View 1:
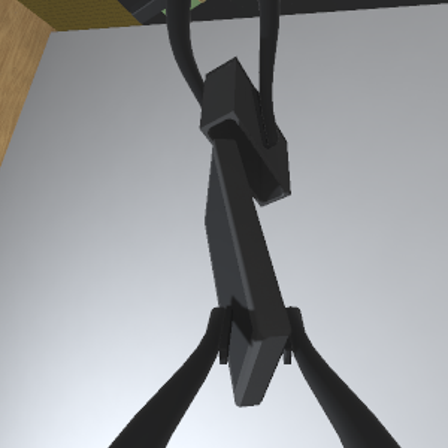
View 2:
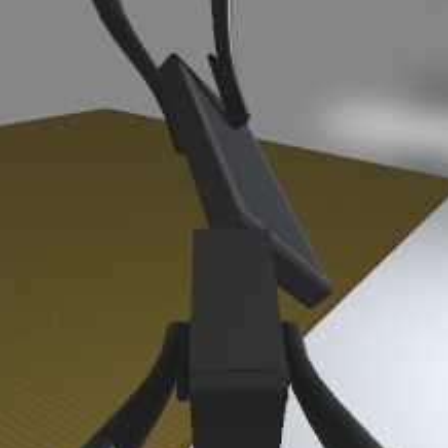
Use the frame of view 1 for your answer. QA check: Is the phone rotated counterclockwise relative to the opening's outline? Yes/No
No
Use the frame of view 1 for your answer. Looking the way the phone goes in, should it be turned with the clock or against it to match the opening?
Against it
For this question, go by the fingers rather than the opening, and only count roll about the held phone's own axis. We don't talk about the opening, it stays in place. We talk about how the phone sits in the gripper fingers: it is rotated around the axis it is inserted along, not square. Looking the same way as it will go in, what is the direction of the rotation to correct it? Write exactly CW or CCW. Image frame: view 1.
CCW
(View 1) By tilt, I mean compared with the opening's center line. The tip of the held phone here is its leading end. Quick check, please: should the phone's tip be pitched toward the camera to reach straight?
Yes
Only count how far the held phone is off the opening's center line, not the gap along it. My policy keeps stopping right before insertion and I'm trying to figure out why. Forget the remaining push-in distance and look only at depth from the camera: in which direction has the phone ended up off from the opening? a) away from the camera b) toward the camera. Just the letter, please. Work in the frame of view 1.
a
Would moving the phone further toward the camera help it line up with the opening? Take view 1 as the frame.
Yes
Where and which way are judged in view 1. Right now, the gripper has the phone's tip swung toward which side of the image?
Left
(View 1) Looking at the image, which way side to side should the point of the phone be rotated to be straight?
Right
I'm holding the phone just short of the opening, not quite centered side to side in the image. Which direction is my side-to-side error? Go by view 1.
Leftward.
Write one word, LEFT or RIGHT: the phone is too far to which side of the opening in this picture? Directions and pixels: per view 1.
LEFT
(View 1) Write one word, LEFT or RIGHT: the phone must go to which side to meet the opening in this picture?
RIGHT
